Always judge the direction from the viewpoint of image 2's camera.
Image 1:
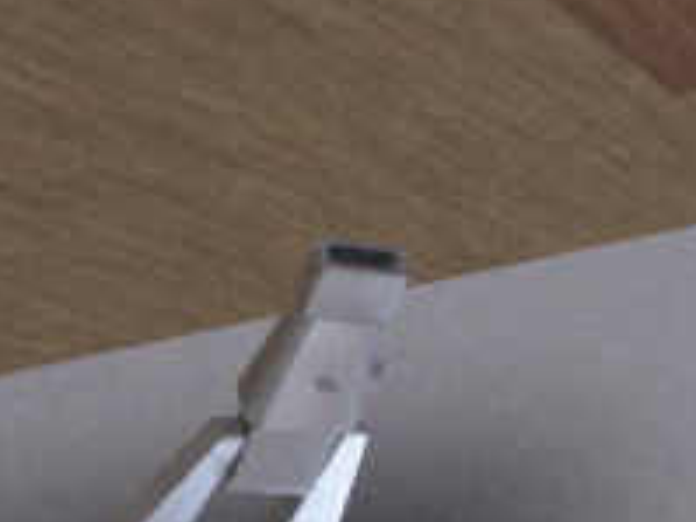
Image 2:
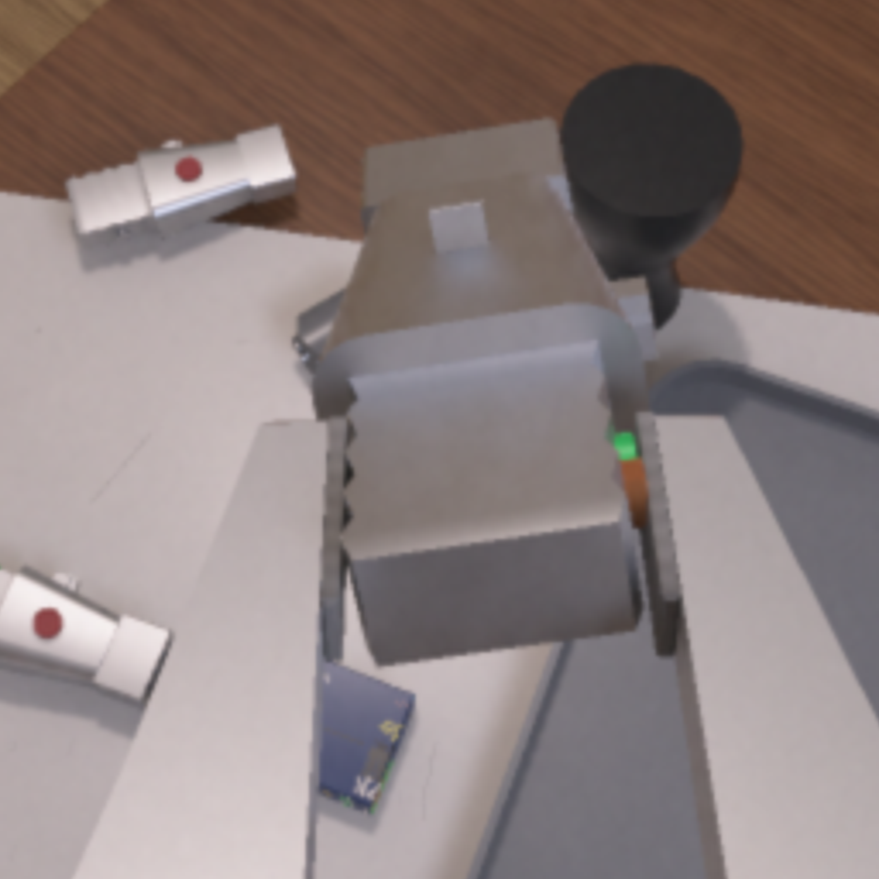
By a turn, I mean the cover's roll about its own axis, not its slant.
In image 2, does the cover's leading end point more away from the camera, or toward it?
away
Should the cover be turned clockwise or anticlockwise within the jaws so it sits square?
clockwise
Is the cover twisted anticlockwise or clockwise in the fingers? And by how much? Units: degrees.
9.0° anticlockwise
